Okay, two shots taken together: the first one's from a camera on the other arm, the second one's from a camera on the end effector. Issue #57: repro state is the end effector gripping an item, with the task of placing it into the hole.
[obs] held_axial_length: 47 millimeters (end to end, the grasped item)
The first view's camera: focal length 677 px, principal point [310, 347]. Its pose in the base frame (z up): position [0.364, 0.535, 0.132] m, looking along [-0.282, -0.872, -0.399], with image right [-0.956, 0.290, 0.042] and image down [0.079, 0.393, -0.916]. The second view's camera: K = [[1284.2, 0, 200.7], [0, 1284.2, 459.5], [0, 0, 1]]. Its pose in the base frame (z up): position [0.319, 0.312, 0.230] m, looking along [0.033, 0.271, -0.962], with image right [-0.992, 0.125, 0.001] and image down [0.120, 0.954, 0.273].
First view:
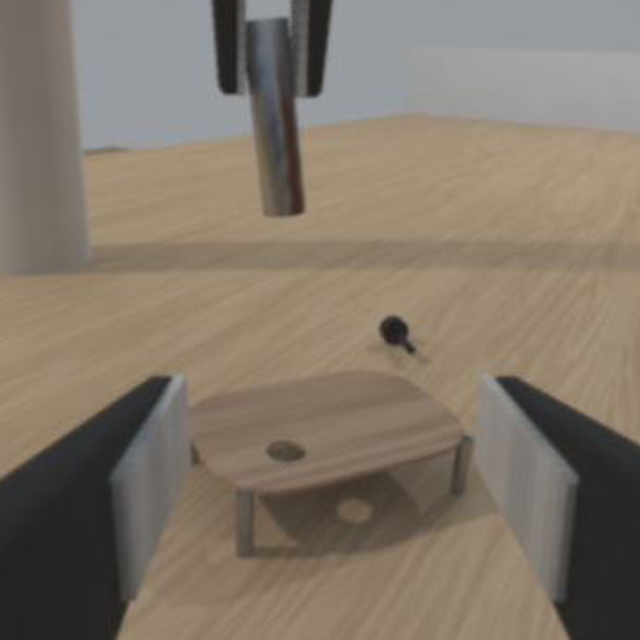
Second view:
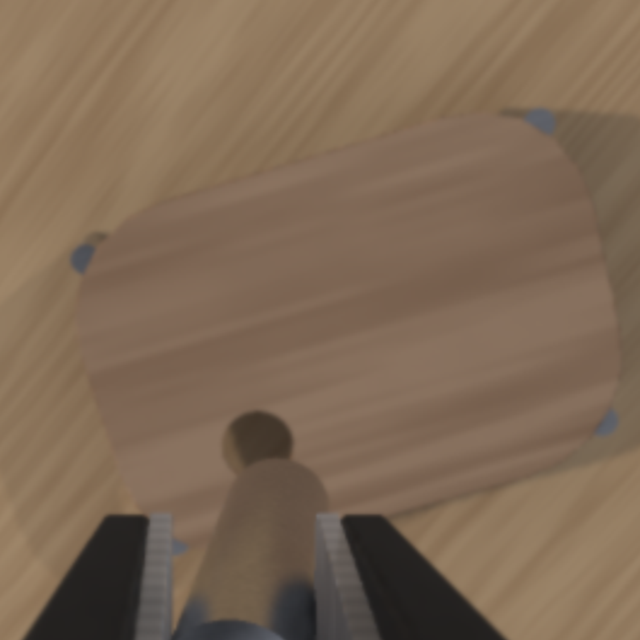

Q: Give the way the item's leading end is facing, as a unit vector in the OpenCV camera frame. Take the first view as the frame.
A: [0.09, 0.91, 0.41]

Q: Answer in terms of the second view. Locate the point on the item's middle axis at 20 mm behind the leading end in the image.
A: [262, 569]

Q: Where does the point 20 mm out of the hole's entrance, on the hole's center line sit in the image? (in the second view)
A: [263, 480]

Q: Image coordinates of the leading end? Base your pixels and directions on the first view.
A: [284, 212]

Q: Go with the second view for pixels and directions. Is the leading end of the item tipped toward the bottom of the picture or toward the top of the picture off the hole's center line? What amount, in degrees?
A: Down, 1 deg

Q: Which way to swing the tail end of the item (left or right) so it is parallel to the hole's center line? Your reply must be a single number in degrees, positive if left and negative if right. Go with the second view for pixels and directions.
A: -8

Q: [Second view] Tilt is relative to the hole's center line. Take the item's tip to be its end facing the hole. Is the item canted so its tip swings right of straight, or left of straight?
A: Right

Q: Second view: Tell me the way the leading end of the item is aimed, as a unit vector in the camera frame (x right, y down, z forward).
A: [0.13, -0.26, 0.96]

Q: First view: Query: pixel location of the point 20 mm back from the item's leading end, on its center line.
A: [276, 136]

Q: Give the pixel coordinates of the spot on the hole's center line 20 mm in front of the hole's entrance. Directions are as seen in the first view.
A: [288, 391]

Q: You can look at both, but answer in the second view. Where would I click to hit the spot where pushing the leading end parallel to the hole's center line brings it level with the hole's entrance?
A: [253, 379]

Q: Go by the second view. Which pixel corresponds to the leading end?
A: [277, 508]

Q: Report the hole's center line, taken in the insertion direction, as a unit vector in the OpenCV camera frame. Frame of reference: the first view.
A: [-0.04, 0.92, 0.40]

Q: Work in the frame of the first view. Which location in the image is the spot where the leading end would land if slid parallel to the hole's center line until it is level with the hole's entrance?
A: [279, 431]

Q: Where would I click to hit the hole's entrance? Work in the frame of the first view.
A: [286, 450]

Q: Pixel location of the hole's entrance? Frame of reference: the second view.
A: [257, 446]

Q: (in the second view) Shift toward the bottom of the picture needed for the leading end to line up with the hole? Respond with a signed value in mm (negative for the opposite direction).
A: 11.4

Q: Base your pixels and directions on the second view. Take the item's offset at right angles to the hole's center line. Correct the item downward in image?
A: Yes
